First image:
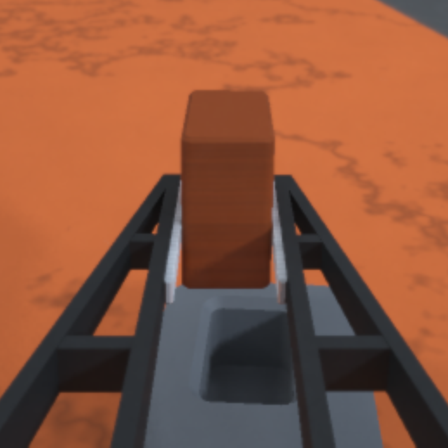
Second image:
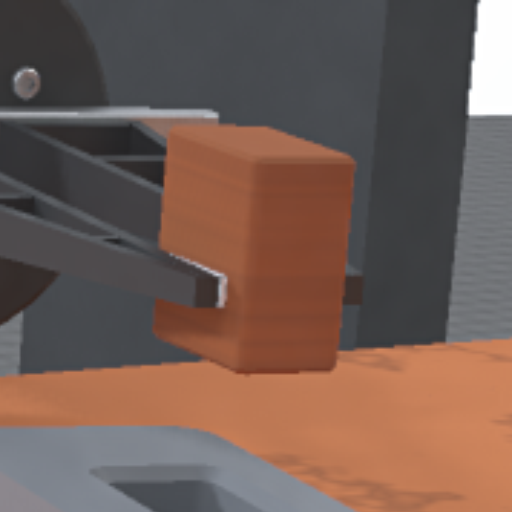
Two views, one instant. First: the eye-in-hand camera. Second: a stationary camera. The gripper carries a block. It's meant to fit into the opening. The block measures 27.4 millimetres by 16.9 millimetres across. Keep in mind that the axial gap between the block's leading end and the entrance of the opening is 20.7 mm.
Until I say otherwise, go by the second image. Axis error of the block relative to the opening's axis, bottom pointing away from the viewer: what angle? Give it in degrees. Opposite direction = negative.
0
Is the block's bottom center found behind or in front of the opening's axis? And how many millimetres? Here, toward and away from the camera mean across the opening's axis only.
0.9 mm behind
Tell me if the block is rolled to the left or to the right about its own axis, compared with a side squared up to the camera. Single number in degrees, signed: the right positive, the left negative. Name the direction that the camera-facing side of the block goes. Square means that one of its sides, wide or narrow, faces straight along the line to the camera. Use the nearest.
30
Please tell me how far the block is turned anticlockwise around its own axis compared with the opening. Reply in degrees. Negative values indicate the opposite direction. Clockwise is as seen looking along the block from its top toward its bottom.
4
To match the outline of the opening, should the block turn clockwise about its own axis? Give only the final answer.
Yes
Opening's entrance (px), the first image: (249, 344)
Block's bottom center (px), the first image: (226, 251)
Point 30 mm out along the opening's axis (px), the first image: (252, 215)
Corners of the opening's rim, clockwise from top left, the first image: (211, 300), (291, 303), (294, 397), (197, 393)
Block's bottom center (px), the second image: (243, 354)
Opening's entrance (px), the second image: (194, 492)
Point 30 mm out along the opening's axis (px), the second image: (211, 288)
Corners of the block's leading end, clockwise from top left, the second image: (154, 336), (246, 334), (333, 372), (239, 374)
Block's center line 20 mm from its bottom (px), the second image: (254, 215)
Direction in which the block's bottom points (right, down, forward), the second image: [-0.09, 0.95, 0.31]
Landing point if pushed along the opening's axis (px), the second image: (231, 493)
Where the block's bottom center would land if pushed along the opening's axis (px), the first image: (225, 338)
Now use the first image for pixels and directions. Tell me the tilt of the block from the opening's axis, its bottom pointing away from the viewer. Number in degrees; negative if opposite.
0
